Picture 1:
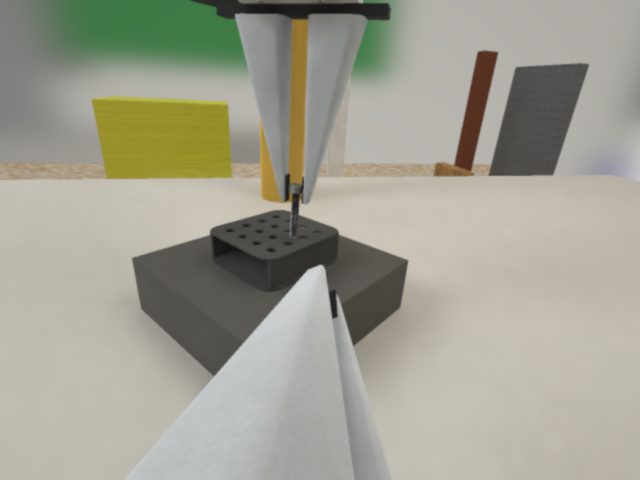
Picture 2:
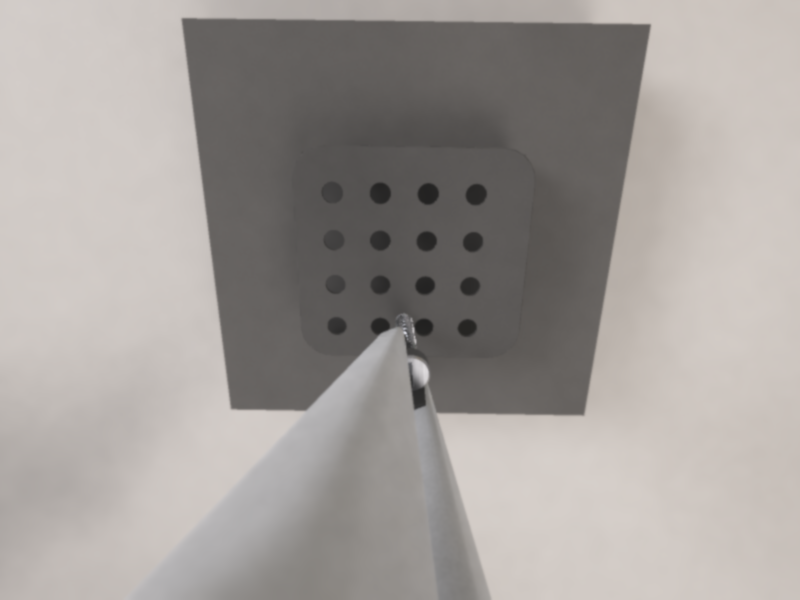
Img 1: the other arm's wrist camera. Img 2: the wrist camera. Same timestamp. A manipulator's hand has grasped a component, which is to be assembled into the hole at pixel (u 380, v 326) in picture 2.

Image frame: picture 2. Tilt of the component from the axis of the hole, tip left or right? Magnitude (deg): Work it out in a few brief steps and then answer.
Tip at (403, 320)
30 mm back along its center line: (408, 359)
If it were straight, that would be at (403, 358)
The difference has a component of 4.8 px right
At about 3.42 px/mm, that's 4.8 / 3.42 = 1.4 mm
Its back end leans asin(1.4 / 30) = 3° that way, so its tip points left
Final answer: Left, 3 degrees
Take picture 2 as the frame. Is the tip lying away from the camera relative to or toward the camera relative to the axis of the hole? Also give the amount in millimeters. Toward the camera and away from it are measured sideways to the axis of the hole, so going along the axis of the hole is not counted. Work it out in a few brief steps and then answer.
Picture 2: tip at (403, 320), hole at (380, 326)
Picture 1: tip at (293, 236), hole at (288, 243)
Let g be the gap along the axis, d the offset away from picture 2's camera, and s the offset to the right in picture 2
s ≈ 8.2 mm
In picture 2 it looks -3.2 mm out along the axis: 0.38 g + 0.92 d - 0.06 s = -3.2
In picture 1 it looks 5.0 mm out along the axis: 0.91 g - 0.31 d + 0.27 s = 5.0
Solving: g = 1.8 mm, d = -3.7 mm
Final answer: Toward, 3.7 mm
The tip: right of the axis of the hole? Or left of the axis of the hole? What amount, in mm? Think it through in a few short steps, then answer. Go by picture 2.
Tip at (403, 320), hole at (380, 326)
Gap along the axis ≈ 1.8 mm
Pushed straight in, it lands at (403, 319)
Its miss has a component of 22.7 px right
Scale that way ≈ 2.77 px/mm
Offset = 22.7 / 2.77 = 8.2 mm
Final answer: Right, 8.2 mm
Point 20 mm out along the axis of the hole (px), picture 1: (288, 217)
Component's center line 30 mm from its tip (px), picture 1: (295, 197)
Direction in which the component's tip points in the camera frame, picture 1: [-0.09, 0.92, 0.37]
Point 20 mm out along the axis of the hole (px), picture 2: (377, 350)
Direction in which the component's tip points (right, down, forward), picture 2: [-0.04, -0.33, 0.94]
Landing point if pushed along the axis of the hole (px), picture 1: (293, 239)
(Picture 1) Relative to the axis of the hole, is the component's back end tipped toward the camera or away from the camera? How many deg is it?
Away, 2 degrees
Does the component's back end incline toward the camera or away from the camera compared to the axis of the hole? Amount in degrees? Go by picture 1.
Away, 2 degrees
